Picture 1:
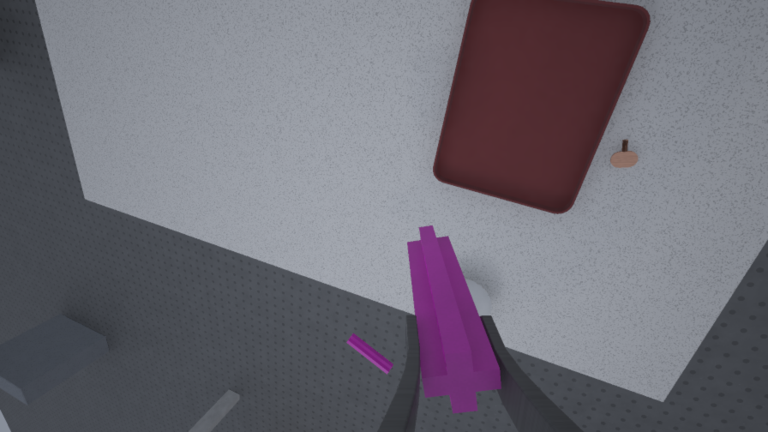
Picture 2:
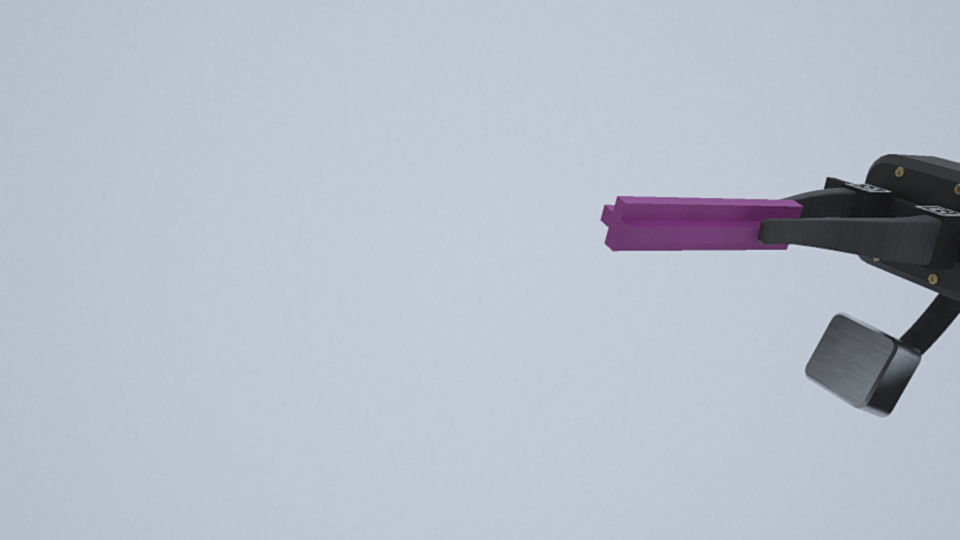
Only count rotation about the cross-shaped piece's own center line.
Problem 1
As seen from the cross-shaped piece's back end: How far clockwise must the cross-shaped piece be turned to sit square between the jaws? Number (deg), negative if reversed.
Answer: 10
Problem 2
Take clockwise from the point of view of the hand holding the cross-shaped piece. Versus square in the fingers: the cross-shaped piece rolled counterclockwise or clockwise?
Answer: counterclockwise
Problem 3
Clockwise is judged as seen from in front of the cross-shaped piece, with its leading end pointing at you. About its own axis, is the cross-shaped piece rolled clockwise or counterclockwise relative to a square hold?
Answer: clockwise
